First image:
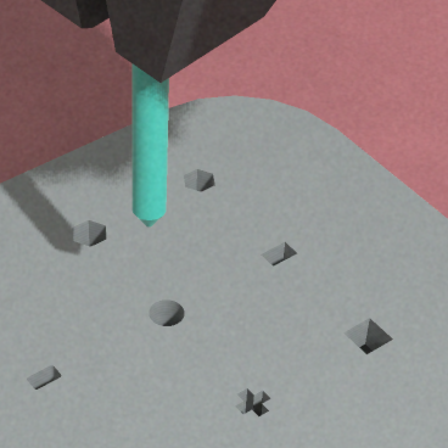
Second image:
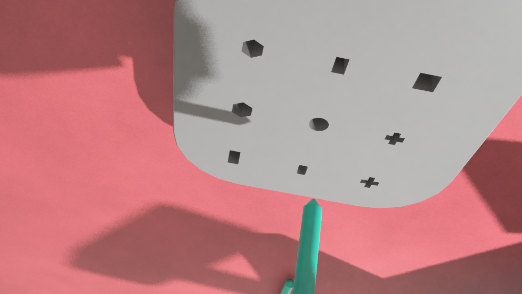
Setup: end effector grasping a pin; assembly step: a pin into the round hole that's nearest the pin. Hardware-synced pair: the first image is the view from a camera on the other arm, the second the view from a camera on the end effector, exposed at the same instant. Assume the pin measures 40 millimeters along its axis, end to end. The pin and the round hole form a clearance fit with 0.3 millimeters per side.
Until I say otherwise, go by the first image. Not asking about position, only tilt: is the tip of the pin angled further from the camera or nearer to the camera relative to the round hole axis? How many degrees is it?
Nearer, 3°
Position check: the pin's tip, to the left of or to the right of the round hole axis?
Left
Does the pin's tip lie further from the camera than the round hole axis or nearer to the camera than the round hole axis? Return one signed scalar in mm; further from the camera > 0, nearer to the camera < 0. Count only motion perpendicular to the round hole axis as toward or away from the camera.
-2.7
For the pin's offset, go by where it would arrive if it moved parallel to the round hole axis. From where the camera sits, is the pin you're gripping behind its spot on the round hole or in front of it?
In front
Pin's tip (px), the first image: (148, 224)
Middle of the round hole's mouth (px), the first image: (166, 313)
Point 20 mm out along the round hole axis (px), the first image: (168, 204)
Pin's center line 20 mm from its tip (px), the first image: (150, 91)
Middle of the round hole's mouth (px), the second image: (318, 124)
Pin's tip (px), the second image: (313, 199)
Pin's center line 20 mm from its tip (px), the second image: (304, 282)
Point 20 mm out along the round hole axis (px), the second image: (313, 194)
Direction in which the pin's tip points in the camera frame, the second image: [0.16, -0.75, 0.64]
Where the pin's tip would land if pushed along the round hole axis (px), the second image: (318, 134)
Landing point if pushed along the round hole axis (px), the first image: (148, 327)
